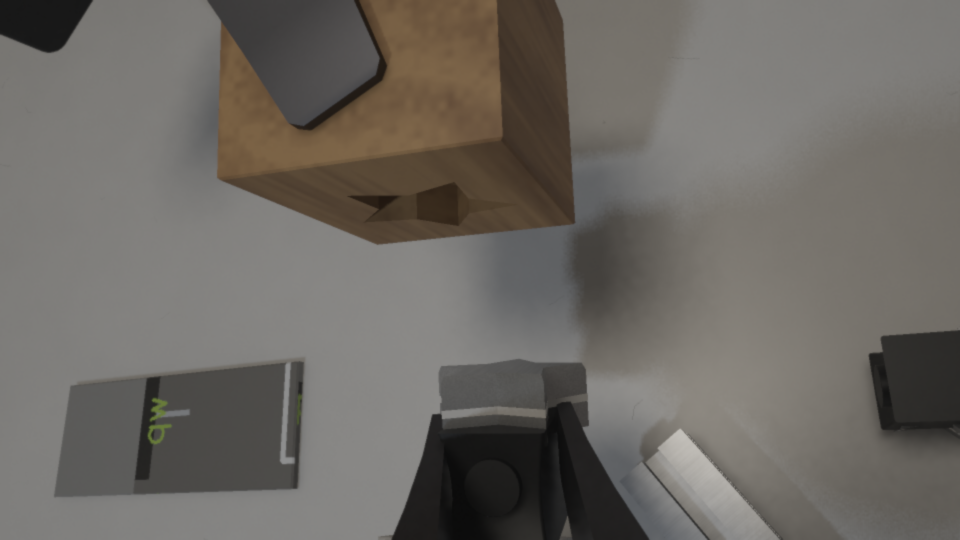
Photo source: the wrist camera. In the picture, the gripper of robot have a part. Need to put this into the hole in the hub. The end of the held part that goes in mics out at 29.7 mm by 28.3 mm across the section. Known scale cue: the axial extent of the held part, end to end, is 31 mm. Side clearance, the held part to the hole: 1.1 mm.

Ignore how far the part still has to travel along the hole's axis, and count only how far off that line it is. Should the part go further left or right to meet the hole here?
left
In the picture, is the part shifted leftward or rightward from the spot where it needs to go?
It's shifted rightward.
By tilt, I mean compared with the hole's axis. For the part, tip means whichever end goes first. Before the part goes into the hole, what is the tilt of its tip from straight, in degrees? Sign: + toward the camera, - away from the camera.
+8.0°
